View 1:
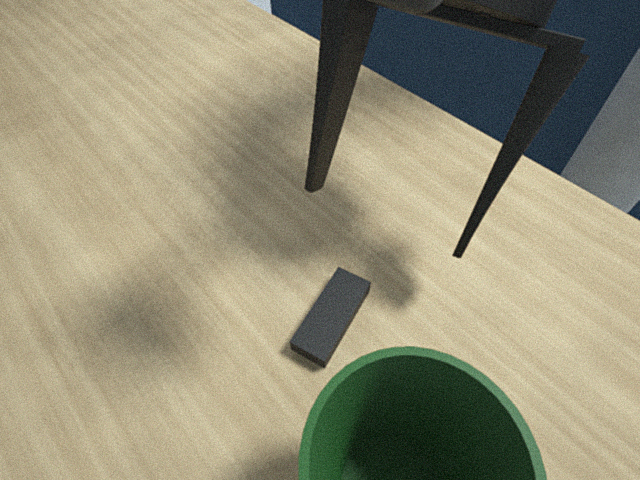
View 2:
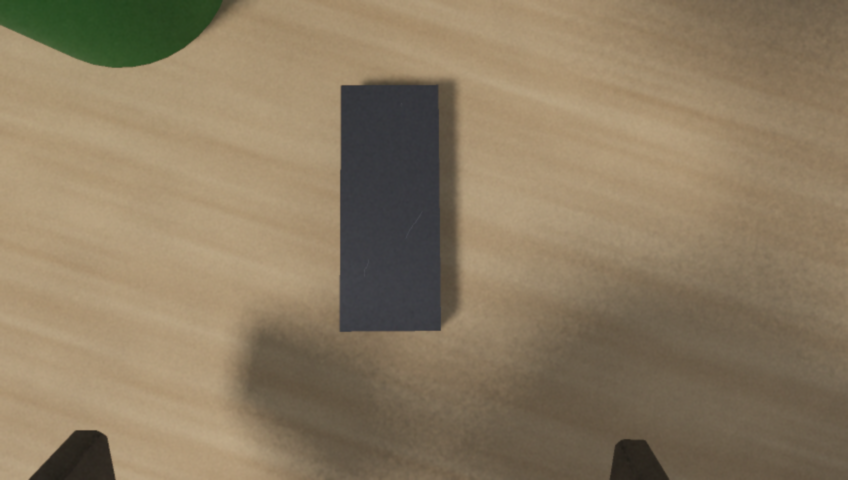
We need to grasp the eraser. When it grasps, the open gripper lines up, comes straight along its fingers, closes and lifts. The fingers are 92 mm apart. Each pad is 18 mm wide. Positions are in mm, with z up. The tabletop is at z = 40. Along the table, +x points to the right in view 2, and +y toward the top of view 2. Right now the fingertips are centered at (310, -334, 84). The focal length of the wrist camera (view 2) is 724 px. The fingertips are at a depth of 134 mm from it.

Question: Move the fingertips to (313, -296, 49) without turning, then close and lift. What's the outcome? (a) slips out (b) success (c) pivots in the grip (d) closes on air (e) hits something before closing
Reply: b

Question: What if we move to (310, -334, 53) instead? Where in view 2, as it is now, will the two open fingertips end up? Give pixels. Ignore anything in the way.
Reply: (169, 437) and (574, 444)
